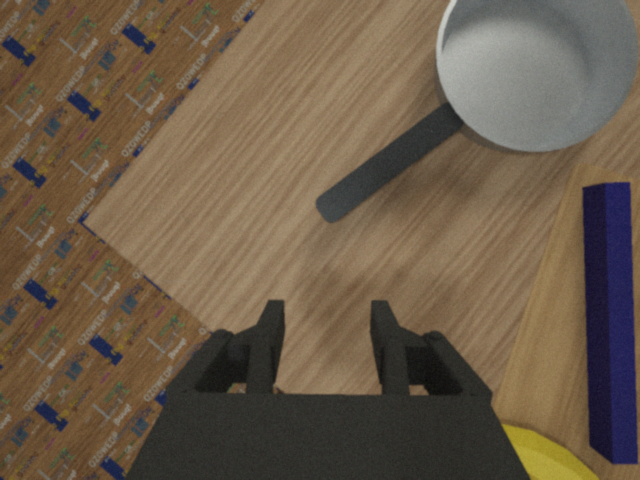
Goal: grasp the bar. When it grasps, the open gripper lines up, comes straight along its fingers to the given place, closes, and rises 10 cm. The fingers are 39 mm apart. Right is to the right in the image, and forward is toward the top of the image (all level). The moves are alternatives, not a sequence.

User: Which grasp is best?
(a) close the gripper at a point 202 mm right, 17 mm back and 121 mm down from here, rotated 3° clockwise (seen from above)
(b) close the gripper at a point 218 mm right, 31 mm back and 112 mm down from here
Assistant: (b)

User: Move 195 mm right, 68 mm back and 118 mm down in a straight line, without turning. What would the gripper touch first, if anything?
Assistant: The bar

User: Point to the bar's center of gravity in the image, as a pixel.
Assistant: (609, 319)

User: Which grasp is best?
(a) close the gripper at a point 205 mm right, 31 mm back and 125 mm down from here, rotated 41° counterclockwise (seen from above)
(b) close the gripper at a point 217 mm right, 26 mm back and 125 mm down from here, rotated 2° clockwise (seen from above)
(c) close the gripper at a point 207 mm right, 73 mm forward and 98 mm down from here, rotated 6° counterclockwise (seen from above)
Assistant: (b)

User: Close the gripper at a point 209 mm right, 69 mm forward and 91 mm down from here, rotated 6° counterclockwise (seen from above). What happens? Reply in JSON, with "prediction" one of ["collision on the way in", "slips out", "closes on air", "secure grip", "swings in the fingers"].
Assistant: {"prediction": "closes on air"}
